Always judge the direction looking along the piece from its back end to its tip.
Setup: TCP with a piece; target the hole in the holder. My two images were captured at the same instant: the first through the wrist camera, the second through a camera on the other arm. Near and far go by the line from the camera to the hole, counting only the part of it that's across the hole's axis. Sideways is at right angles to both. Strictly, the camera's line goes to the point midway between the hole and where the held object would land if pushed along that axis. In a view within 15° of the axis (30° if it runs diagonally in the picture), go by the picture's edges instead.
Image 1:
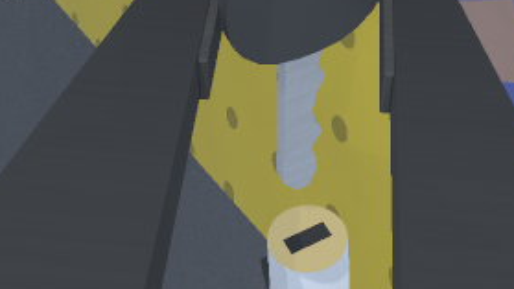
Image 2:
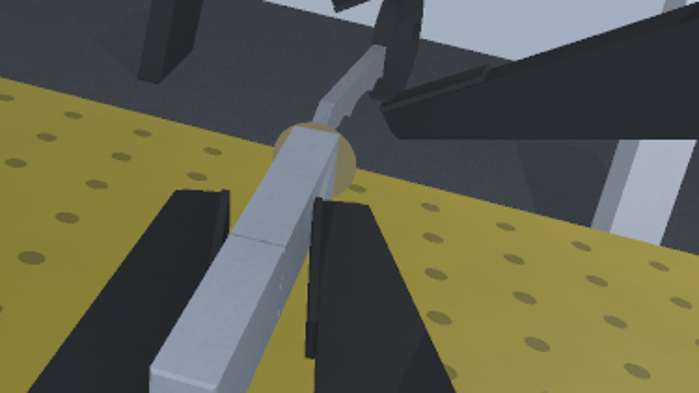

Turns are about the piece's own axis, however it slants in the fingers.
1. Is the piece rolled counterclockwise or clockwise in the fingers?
Counterclockwise
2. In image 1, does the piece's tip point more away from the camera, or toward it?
Away
